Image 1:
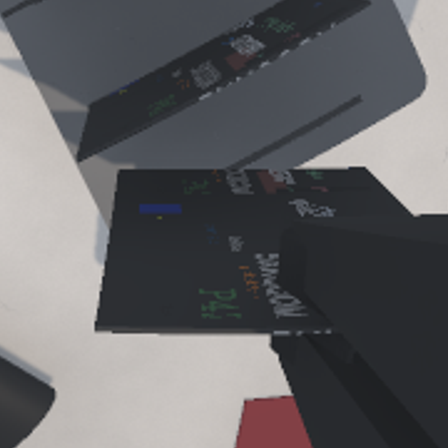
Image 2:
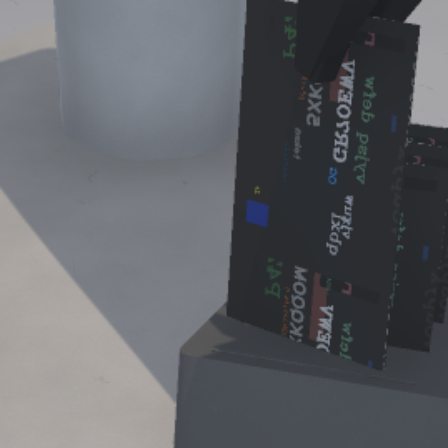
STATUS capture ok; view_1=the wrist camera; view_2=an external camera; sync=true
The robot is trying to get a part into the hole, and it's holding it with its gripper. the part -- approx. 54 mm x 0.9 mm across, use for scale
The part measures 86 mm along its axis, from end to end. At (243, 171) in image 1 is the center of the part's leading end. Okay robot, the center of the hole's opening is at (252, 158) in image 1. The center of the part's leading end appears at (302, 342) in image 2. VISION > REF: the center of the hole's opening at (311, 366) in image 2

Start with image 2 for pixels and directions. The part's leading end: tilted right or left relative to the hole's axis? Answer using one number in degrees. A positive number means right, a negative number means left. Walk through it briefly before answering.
Leading end at (302, 342)
50 mm back along its center line: (318, 154)
If it were straight, that would be at (319, 155)
The difference has a component of 1.6 px left
At about 4.01 px/mm, that's 1.6 / 4.01 = 0.4 mm
Its rear end leans asin(0.4 / 50) = 0° that way
So: 0

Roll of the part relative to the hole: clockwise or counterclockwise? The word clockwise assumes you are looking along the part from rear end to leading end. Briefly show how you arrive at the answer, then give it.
Across its leading end, its midline runs from (231, 317) to (379, 370)
Matched to the hole, that would run from (208, 328) to (398, 357)
So it's rolled about 27° clockwise
So: clockwise
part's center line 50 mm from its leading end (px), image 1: (274, 242)
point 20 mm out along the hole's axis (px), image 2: (318, 294)
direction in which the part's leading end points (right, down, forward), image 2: [-0.08, 0.94, 0.33]
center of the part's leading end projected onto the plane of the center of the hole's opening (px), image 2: (300, 364)
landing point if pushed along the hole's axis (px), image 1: (239, 164)

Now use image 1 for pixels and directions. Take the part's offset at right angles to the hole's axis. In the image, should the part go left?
No
